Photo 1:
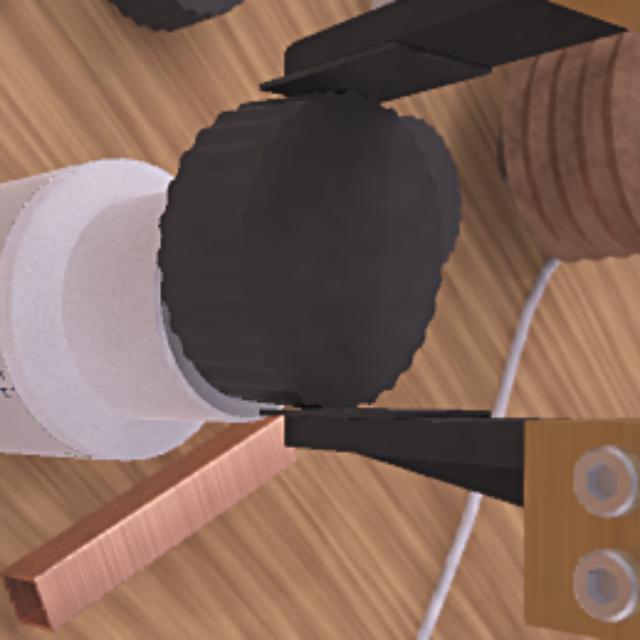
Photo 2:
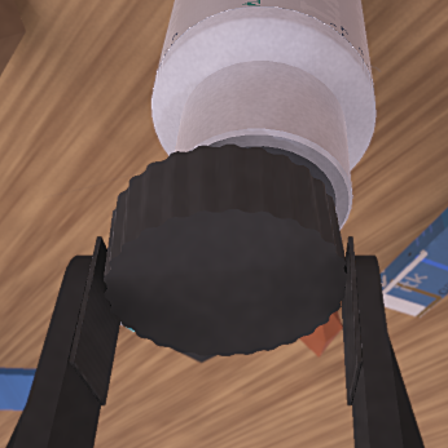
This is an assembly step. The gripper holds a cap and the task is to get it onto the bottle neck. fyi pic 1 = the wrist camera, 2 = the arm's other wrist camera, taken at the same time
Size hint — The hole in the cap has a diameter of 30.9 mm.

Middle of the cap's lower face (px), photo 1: (268, 253)
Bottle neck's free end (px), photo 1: (247, 300)
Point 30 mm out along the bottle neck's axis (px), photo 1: (461, 282)
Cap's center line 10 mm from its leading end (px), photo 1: (334, 253)
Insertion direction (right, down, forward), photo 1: [-0.67, 0.00, 0.74]
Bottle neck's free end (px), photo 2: (260, 205)
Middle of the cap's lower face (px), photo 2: (227, 231)
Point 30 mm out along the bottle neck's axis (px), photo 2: (253, 370)
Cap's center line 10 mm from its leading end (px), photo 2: (228, 281)
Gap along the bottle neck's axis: 4.6 mm
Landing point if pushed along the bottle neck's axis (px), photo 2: (228, 211)
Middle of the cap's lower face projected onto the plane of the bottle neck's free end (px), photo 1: (240, 257)

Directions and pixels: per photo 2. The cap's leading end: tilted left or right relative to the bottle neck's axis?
Left

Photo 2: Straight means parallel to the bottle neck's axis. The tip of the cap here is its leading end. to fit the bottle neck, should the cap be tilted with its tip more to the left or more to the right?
right

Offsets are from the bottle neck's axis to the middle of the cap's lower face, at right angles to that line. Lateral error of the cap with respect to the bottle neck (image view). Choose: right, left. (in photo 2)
Left

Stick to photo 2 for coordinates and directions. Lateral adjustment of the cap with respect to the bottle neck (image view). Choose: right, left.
Right

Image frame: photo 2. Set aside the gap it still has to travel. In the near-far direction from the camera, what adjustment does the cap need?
Move it nearer the camera.

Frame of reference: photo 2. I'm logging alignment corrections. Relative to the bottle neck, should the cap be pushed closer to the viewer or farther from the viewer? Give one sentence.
It should be pushed closer to the viewer.
